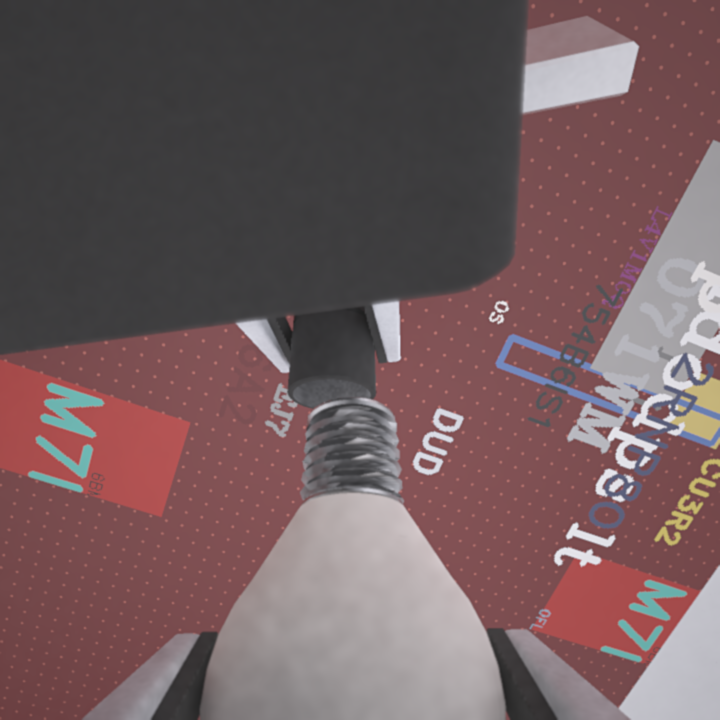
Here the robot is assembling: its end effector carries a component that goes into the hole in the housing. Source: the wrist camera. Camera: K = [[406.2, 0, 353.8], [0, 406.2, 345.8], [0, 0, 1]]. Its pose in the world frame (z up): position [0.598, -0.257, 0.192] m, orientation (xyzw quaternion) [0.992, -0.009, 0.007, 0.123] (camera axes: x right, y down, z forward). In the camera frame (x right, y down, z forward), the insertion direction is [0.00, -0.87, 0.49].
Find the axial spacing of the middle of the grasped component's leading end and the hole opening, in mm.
12 mm
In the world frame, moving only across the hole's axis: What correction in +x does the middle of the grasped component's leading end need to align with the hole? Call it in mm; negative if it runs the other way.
-5
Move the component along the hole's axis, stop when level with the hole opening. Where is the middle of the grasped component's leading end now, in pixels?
[351, 361]
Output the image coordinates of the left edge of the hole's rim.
[293, 395]
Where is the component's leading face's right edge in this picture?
[392, 420]
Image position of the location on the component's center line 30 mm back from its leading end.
[352, 609]
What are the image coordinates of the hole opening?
[331, 395]
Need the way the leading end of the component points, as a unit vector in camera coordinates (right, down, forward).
[-0.01, -0.76, 0.65]
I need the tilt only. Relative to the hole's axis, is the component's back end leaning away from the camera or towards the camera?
Towards
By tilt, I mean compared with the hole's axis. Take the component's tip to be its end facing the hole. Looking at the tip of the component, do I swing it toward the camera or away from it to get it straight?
Toward
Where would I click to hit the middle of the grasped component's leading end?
[351, 419]
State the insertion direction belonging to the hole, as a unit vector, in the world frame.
[0.02, 0.72, -0.69]
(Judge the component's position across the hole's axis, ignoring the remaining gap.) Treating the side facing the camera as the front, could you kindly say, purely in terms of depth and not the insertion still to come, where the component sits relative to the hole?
In front of it
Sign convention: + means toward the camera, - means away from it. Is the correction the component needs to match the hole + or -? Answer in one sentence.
The correction is -.
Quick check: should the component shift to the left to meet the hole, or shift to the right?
It should shift to the left.
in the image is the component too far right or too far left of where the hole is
too far right
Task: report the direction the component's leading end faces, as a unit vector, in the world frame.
[0.01, 0.58, -0.82]
